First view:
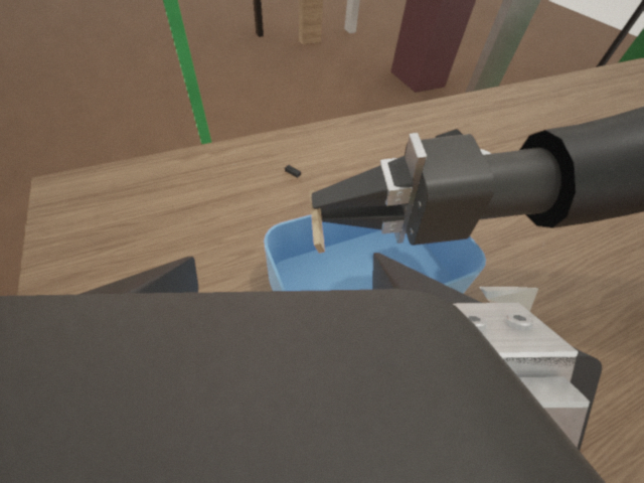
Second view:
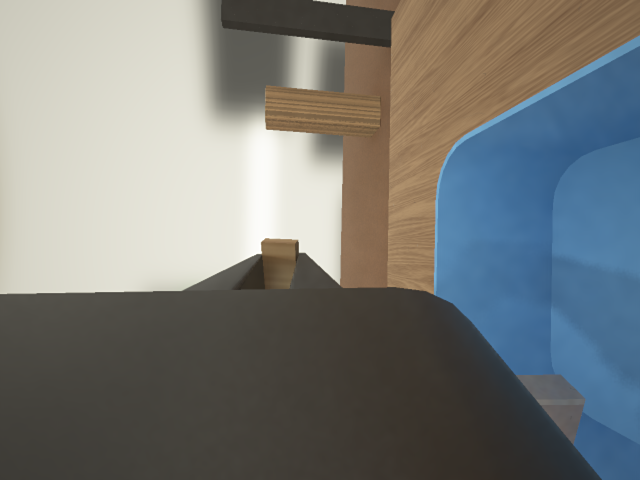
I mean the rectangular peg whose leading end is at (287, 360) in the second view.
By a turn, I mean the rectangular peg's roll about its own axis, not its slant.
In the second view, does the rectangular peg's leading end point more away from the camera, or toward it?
away
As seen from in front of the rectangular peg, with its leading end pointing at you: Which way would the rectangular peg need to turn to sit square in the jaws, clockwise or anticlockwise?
clockwise
